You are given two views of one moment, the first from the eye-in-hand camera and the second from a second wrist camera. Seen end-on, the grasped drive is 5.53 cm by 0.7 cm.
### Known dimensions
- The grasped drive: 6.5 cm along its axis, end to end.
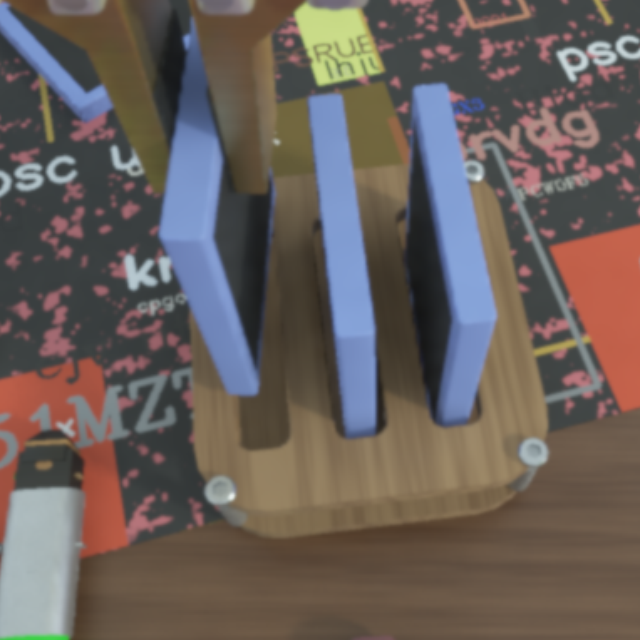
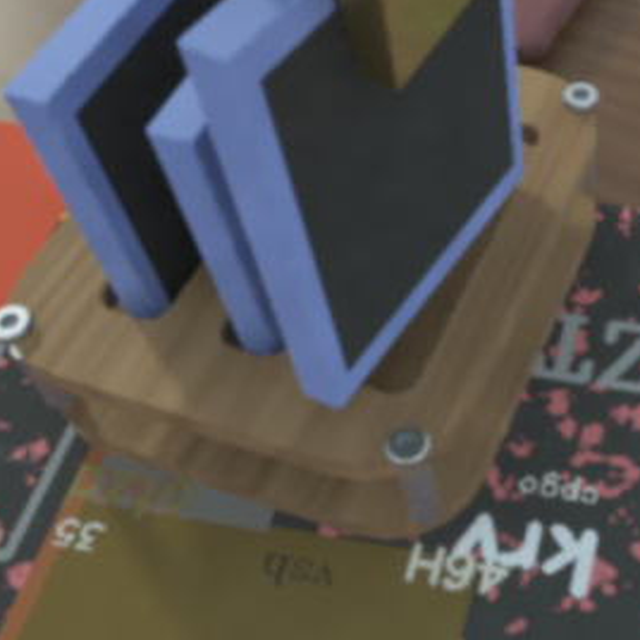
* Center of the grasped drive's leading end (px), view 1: (252, 286)
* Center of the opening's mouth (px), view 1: (256, 328)
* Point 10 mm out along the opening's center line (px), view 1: (250, 307)
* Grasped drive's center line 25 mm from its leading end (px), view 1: (237, 228)
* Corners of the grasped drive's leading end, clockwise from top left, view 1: (248, 189), (275, 190), (257, 395), (226, 394)
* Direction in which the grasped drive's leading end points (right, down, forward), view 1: [-0.01, 0.39, 0.92]
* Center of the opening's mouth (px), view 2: (448, 242)
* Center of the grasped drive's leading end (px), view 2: (422, 274)
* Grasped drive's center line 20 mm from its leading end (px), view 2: (405, 186)
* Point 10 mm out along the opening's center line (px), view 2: (442, 202)
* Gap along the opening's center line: 3.0 mm
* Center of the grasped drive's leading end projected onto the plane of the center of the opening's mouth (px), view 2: (424, 285)
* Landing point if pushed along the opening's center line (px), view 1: (254, 293)
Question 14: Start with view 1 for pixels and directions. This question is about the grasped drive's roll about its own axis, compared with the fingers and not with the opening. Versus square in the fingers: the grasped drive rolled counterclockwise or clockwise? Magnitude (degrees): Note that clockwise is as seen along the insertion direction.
0.1 deg clockwise
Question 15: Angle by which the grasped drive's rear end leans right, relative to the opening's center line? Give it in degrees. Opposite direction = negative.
0.3
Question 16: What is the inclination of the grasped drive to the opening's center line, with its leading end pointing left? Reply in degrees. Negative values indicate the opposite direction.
0.3
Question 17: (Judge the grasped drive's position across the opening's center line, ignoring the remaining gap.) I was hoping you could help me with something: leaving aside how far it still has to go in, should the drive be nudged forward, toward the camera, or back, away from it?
forward
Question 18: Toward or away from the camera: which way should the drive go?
Toward the camera
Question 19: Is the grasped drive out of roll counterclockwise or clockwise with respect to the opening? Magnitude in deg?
8.6 deg clockwise
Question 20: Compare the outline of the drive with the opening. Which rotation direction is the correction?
Counterclockwise
